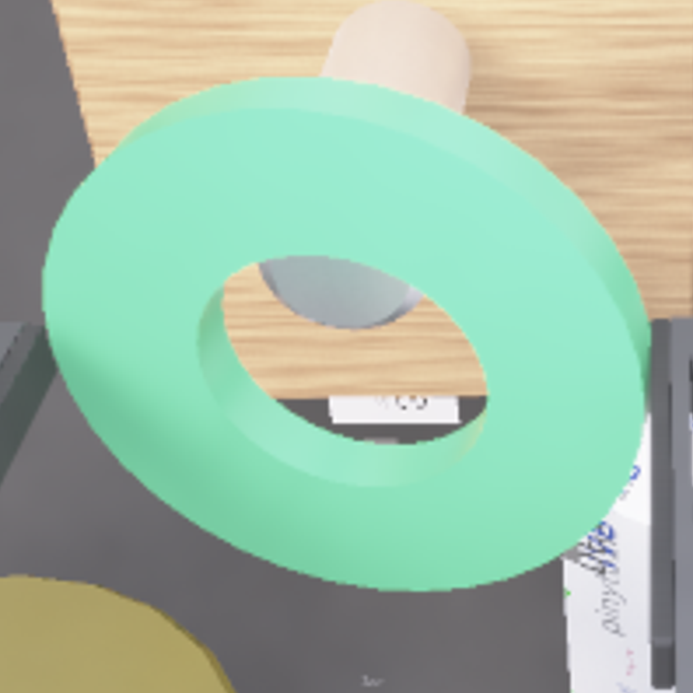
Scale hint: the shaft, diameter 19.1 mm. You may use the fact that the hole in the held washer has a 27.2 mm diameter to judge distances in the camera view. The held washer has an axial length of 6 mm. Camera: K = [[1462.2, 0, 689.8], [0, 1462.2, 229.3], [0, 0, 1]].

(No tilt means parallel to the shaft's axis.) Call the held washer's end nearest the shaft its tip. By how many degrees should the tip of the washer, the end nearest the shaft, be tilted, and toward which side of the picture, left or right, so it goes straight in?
9.0° to the left
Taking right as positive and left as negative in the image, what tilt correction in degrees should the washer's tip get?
-9.0°
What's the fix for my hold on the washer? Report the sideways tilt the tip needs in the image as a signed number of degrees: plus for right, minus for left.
-9.0°
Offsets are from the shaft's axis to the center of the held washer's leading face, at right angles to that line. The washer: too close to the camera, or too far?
Too close
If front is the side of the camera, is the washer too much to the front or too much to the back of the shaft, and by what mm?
Too much to the front, 11 mm.
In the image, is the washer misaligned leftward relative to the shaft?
No
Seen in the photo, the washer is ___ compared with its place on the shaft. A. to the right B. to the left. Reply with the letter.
A
